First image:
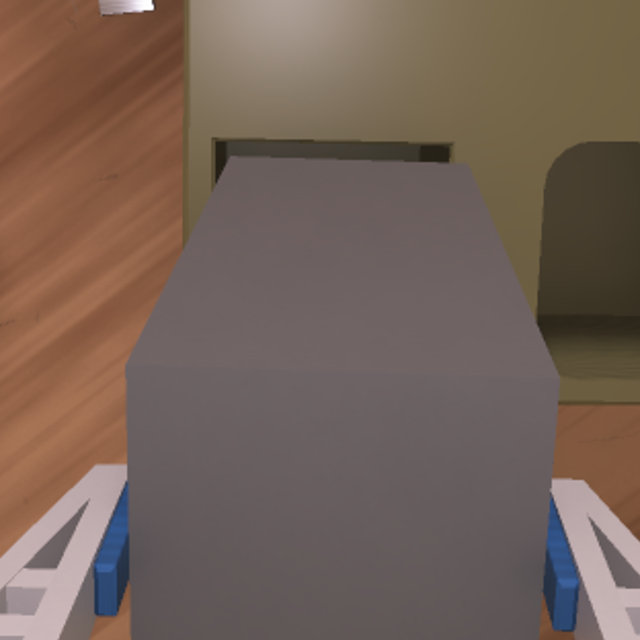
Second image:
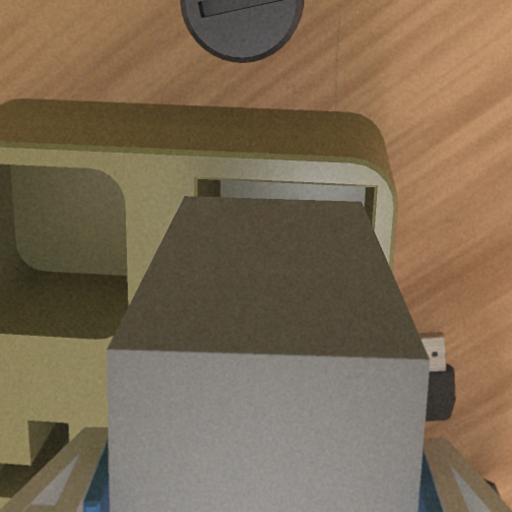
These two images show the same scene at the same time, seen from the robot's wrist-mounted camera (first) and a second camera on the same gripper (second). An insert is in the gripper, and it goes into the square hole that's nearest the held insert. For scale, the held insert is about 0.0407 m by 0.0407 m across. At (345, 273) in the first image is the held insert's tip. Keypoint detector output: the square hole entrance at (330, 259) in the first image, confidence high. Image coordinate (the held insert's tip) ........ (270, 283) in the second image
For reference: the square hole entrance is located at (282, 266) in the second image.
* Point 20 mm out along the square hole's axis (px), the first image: (335, 287)
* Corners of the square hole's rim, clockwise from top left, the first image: (215, 141), (450, 146), (440, 370), (213, 368)
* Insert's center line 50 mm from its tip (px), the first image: (341, 392)
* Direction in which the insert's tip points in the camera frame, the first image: [0.01, -0.25, 0.97]
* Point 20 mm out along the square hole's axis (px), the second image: (276, 299)
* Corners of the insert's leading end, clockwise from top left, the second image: (184, 196), (361, 201), (352, 365), (183, 360)
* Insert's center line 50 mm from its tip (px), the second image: (267, 371)
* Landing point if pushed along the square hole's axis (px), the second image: (273, 266)
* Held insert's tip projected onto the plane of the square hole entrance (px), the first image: (342, 258)
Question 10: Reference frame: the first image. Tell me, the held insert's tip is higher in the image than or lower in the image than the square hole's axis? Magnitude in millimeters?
0.0 mm
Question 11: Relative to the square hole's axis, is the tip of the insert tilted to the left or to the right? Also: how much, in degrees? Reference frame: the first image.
Right, 4 degrees
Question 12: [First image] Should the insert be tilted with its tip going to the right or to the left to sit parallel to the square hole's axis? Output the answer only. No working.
Left
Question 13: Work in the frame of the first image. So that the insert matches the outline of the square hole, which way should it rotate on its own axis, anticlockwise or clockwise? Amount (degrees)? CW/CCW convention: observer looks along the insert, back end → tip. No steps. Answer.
0 degrees
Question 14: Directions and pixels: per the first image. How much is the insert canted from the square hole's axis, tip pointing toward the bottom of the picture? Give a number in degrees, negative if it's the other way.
-4
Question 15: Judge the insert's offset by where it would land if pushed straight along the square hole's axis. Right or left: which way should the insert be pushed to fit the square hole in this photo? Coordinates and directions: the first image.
It should be pushed to the left.
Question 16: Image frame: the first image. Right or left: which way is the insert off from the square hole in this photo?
It's off to the right.
